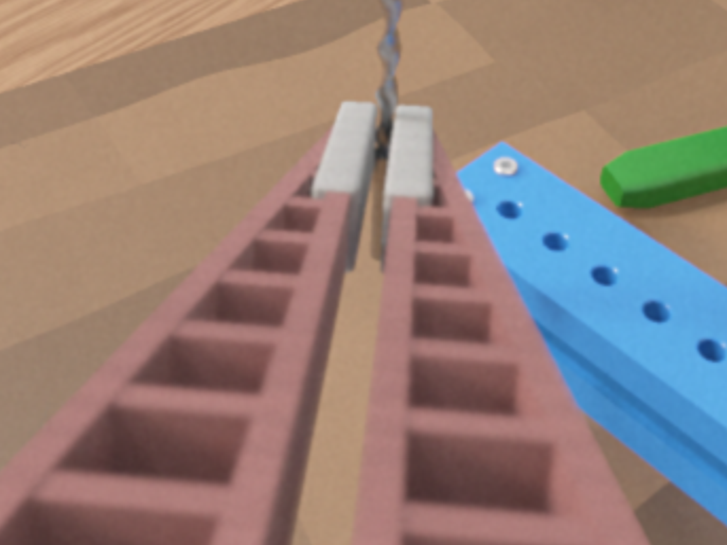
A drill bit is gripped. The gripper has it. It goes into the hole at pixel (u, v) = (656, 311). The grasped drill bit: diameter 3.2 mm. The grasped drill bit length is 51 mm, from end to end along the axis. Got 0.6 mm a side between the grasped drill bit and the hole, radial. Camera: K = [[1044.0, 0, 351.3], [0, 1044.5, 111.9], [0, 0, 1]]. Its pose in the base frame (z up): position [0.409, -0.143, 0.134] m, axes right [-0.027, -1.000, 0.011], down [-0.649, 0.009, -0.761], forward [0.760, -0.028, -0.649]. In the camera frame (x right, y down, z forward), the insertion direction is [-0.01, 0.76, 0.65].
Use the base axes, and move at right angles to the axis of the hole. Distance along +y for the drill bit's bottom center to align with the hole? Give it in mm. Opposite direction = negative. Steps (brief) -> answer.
Move right ≈ 43.8 mm, along [-0.28, -0.96, 0.00]
Move farther from the camera ≈ 8.8 mm, along [0.96, -0.28, 0.00]
y: 43.8 × -0.96 + 8.8 × -0.28 = -44.5 mm
So: -44.5
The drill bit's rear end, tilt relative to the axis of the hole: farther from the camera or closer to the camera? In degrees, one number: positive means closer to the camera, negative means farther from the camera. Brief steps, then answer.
Bottom at [380, 254]
30 mm back along its center line: [386, 115]
If it were straight, that would be at [386, 106]
The difference has a component of 8.7 px closer to the camera
At about 4.88 px/mm, that's 8.7 / 4.88 = 1.8 mm
Its rear end leans asin(1.8 / 30) = 3° that way, so its bottom points farther from the camera
So: 3
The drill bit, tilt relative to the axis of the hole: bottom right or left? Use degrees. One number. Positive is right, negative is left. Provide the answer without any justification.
-1
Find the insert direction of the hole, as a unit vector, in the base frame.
[0.00, 0.00, -1.00]
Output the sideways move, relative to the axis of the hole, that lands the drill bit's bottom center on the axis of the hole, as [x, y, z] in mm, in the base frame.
[-3.8, -44.5, 0.0]
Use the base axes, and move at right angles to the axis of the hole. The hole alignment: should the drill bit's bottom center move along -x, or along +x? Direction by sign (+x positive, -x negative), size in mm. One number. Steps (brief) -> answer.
Move right ≈ 43.8 mm, along [-0.28, -0.96, 0.00]
Move farther from the camera ≈ 8.8 mm, along [0.96, -0.28, 0.00]
x: 43.8 × -0.28 + 8.8 × 0.96 = -3.8 mm
So: -3.8
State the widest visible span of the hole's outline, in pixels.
29
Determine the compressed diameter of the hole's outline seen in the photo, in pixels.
20
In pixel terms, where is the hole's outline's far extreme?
[657, 300]
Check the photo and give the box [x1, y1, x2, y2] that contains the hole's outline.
[642, 300, 670, 321]
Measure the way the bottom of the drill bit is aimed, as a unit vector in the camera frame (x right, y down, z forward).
[-0.01, 0.72, 0.69]
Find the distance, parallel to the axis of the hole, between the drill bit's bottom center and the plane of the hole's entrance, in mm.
10.2 mm
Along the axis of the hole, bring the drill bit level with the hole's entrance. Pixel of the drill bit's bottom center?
[378, 296]
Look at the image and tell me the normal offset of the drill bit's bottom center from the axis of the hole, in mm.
44.7
